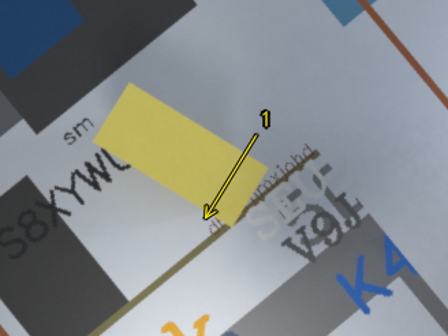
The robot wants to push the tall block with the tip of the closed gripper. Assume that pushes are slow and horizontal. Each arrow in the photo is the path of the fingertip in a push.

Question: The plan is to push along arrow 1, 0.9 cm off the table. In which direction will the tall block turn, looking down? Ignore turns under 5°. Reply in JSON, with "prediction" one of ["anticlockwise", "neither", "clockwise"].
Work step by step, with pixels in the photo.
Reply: The push goes from (256, 135) to (205, 217).
In the photo, it goes mostly down.
The center of mass is at (177, 158).
The push's line passes right of the center of mass.
Pushing down, right of the center of mass, turns it clockwise.
Answer: {"prediction": "clockwise"}
